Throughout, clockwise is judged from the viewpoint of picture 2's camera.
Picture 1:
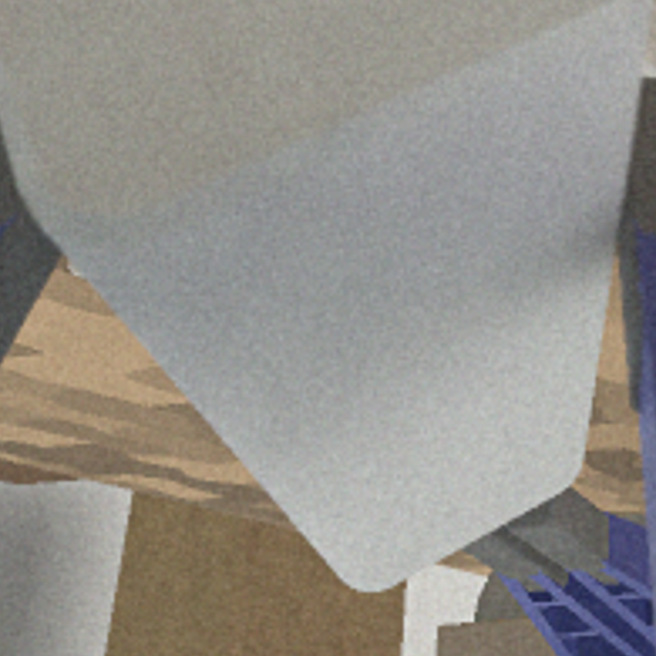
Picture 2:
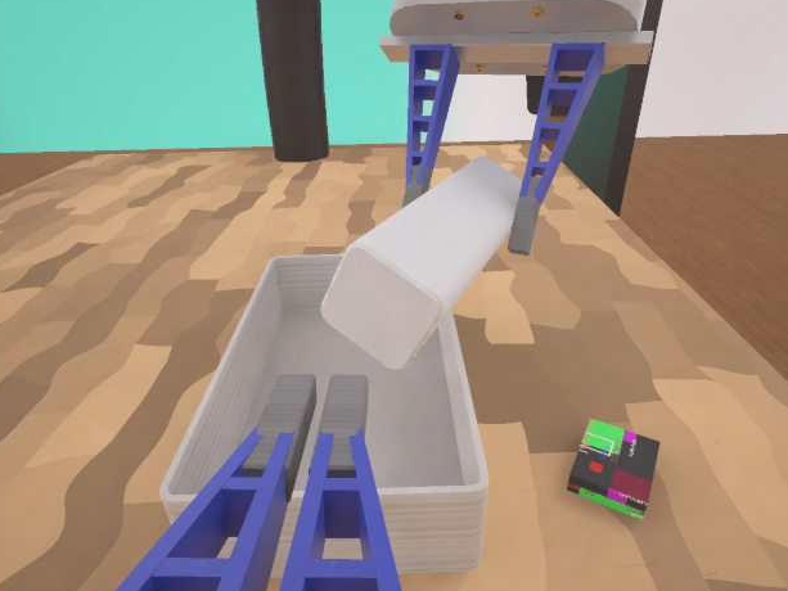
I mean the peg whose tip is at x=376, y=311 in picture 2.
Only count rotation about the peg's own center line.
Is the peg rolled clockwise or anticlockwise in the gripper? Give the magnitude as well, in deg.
clockwise, 28 degrees
